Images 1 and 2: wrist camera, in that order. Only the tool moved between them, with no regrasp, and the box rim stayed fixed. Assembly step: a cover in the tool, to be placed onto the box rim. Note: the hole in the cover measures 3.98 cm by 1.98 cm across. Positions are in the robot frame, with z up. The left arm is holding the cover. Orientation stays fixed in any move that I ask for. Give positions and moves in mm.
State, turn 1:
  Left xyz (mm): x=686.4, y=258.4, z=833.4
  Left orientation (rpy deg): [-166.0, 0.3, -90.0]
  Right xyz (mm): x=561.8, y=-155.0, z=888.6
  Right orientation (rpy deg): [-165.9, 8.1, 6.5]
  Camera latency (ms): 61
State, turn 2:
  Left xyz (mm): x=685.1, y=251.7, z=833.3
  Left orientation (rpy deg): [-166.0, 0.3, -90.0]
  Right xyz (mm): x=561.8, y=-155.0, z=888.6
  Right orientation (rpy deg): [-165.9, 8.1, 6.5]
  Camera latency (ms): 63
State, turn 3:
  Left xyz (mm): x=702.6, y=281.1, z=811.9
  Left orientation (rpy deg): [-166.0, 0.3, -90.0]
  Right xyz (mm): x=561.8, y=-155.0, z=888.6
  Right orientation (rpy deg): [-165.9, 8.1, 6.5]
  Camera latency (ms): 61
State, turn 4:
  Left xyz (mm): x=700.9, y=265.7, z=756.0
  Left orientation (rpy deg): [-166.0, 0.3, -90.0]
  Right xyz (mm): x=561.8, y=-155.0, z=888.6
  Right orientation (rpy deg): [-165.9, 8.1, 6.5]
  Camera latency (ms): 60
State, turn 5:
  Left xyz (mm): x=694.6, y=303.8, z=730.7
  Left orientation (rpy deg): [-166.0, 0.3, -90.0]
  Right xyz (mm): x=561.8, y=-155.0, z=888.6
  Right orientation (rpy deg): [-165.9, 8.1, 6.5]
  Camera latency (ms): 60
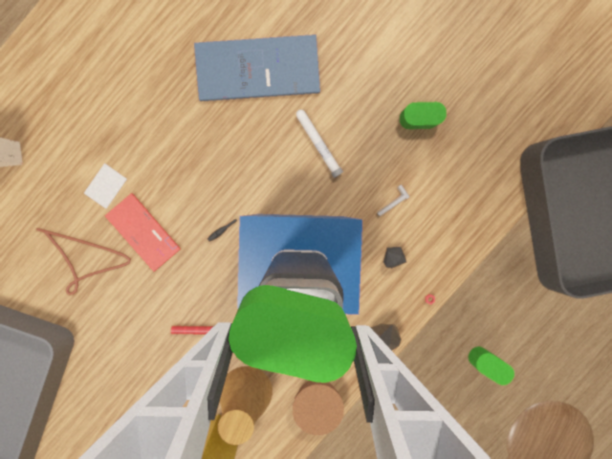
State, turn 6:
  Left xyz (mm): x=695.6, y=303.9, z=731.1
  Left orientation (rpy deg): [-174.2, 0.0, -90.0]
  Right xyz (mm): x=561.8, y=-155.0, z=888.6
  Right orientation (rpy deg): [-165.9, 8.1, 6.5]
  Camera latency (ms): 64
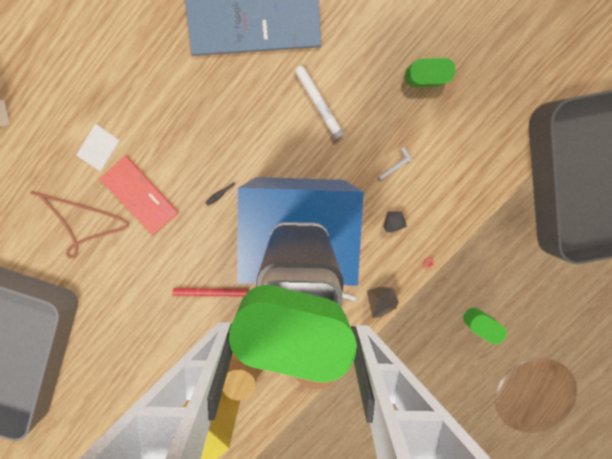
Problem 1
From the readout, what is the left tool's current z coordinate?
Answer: 731.1 mm
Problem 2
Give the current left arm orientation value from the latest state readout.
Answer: [-174.2, 0.0, -90.0]
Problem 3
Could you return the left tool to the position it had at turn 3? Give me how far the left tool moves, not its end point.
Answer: x=7.0, y=-22.8, z=80.8
